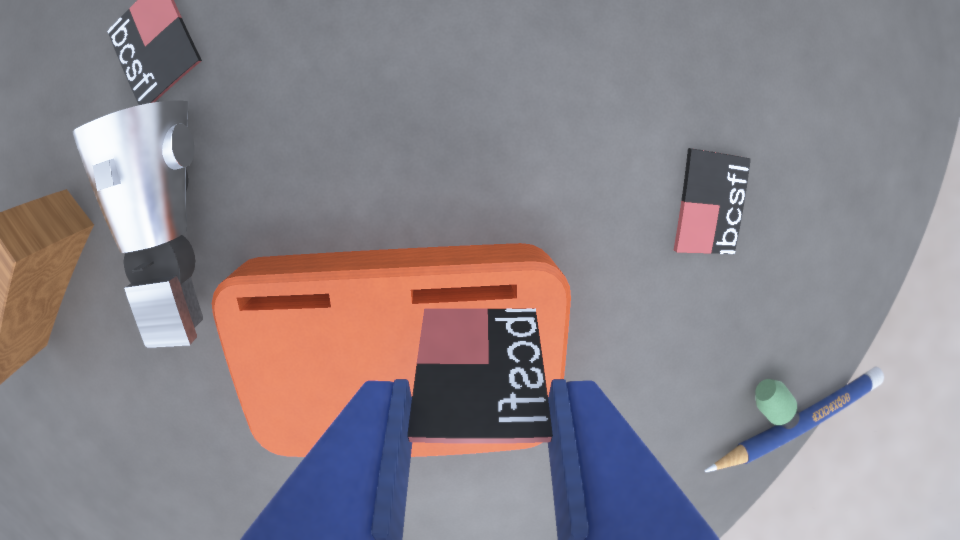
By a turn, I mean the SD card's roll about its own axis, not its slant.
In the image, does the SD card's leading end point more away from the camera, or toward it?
Away
